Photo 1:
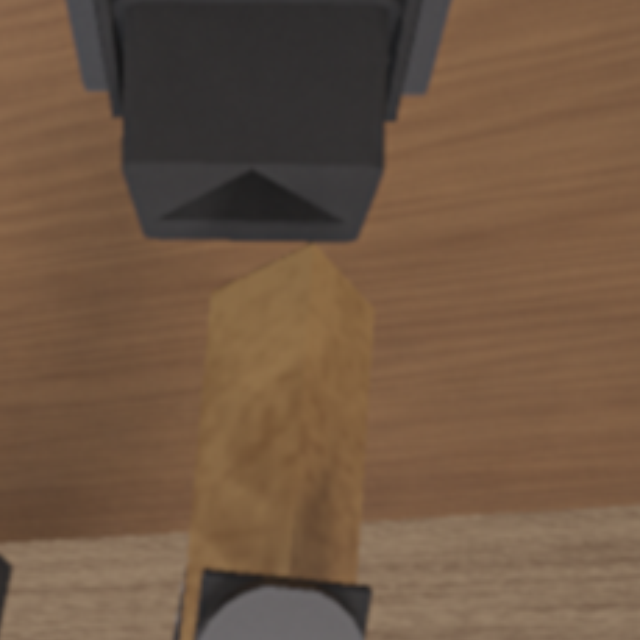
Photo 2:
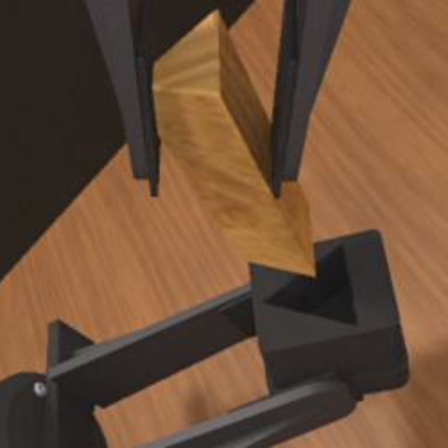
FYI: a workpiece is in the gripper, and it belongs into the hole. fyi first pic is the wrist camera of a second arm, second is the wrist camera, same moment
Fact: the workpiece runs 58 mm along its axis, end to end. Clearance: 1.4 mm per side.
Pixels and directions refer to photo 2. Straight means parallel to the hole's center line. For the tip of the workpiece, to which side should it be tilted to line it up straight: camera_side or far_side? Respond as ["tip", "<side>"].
["tip", "camera_side"]

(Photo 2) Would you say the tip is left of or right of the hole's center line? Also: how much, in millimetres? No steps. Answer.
left, 5 mm

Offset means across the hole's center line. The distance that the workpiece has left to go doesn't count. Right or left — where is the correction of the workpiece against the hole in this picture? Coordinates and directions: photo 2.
Right

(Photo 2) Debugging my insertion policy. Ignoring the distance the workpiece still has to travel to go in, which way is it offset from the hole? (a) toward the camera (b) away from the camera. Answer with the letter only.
b

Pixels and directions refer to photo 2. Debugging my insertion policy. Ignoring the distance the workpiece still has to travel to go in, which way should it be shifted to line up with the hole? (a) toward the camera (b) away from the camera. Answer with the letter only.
a

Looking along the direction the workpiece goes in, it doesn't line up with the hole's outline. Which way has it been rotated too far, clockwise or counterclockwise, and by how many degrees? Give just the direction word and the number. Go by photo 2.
clockwise 4

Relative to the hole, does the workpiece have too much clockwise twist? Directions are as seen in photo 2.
Yes.

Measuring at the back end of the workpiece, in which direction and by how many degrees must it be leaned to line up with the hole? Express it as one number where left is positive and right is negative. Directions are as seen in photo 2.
-9°

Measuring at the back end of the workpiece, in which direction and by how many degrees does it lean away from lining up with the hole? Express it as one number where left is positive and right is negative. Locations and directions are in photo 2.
+9°

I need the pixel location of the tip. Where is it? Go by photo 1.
(299, 278)

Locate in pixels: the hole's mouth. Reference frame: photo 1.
(251, 207)

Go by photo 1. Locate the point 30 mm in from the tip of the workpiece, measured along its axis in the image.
(281, 518)

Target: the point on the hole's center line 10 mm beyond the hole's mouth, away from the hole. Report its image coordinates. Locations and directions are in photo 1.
(248, 285)

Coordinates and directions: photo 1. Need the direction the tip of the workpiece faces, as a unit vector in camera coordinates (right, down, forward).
[0.09, -0.98, 0.17]

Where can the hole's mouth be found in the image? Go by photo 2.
(320, 289)

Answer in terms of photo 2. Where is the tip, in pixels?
(288, 248)

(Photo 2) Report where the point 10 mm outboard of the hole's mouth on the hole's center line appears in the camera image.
(315, 263)

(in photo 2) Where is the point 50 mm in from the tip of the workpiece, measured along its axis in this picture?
(203, 94)

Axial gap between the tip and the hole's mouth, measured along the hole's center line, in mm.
10 mm

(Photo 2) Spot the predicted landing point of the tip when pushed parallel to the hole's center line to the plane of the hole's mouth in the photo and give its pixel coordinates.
(295, 274)

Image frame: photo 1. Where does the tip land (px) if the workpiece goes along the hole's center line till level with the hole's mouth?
(301, 195)

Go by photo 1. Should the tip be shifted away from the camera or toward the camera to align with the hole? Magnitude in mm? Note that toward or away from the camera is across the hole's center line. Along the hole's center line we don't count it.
away, 5 mm

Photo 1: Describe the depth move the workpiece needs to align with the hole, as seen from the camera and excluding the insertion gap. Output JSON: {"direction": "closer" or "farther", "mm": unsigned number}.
{"direction": "farther", "mm": 5}
